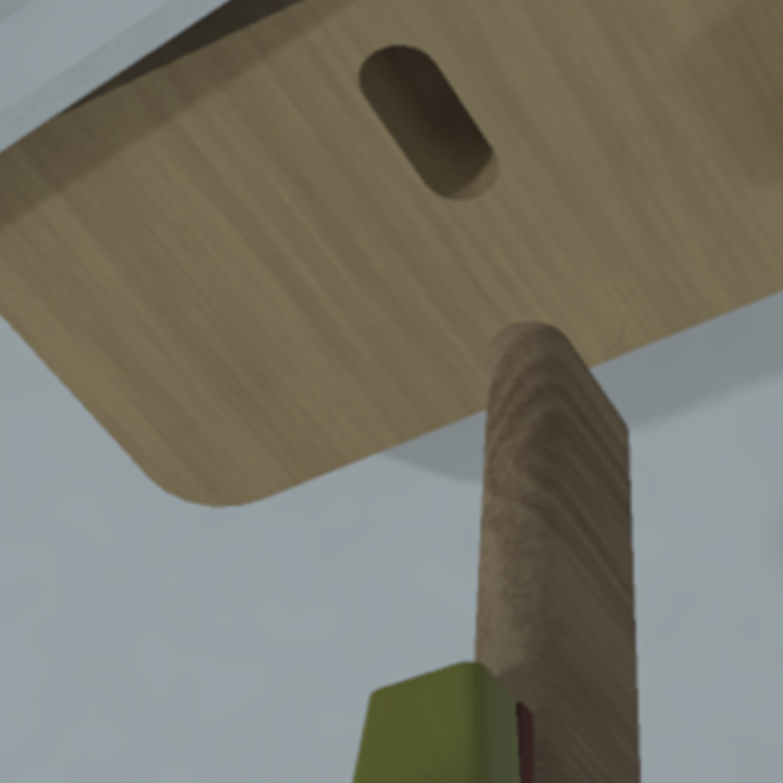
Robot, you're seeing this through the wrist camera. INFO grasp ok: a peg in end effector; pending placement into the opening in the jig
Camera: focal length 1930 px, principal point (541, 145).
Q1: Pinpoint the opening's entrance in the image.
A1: (430, 124)

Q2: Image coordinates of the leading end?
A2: (560, 394)

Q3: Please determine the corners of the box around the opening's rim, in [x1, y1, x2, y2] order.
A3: [359, 46, 499, 199]

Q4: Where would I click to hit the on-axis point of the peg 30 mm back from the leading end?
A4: (558, 730)

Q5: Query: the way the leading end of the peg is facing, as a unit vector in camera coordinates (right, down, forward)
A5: [0.01, -0.60, 0.80]

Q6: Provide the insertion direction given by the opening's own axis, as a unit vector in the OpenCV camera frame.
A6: [-0.03, -0.58, 0.81]

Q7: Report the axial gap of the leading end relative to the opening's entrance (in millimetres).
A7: 18 mm

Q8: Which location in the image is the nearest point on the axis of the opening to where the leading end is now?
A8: (426, 267)

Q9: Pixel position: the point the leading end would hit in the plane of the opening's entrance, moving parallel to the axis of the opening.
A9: (552, 247)

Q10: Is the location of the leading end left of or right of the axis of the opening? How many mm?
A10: right, 10 mm

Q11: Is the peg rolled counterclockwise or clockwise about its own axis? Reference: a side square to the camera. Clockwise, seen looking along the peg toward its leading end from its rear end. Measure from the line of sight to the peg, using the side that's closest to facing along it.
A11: counterclockwise

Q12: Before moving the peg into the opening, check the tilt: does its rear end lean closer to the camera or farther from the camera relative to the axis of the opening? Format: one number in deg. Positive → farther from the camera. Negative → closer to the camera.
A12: 1

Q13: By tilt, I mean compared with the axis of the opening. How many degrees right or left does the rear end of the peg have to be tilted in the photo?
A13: 2° right.

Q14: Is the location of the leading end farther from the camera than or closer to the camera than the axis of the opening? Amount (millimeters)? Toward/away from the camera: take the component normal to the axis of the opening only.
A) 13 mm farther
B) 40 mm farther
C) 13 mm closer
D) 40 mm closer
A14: A

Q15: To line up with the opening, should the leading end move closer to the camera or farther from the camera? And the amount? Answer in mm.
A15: closer, 13 mm

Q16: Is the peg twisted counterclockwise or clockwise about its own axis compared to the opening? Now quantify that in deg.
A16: 0°
